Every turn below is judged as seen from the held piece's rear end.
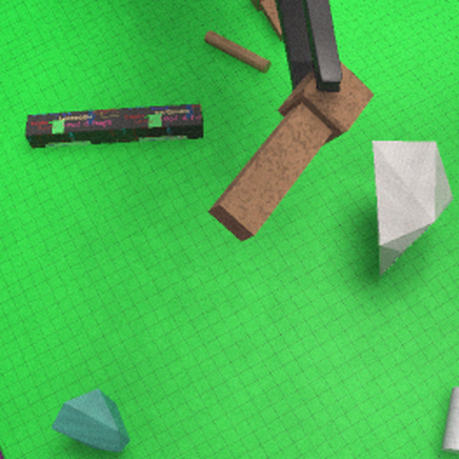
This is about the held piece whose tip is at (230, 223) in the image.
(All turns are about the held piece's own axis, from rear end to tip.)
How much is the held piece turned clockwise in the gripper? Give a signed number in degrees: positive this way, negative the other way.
-24.4
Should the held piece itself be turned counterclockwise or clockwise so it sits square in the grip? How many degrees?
24.4° clockwise
